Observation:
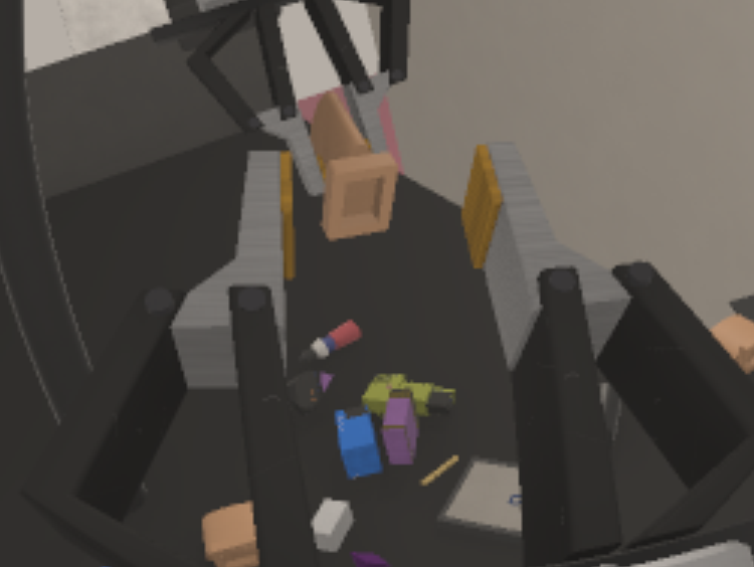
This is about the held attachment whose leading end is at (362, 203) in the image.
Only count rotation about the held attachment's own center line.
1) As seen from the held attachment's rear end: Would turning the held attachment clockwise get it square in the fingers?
yes

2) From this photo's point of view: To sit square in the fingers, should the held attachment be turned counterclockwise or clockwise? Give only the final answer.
counterclockwise
